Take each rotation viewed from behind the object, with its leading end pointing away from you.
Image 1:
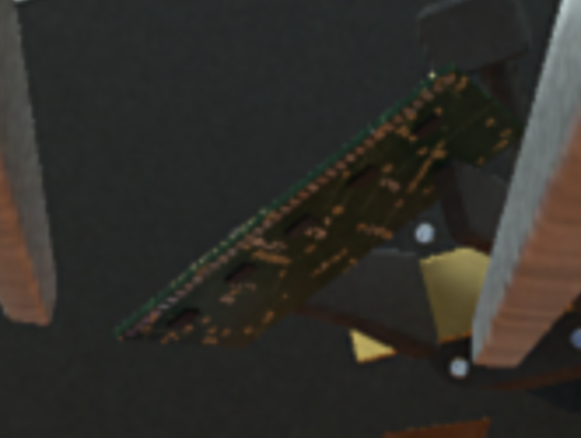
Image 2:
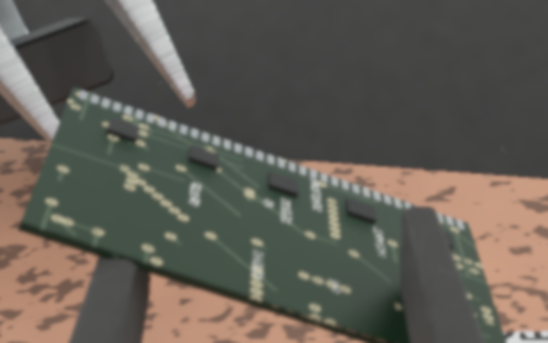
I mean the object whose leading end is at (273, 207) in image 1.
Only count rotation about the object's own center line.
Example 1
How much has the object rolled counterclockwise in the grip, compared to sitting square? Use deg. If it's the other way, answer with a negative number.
-21

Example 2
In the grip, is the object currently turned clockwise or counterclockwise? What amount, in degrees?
21 deg clockwise
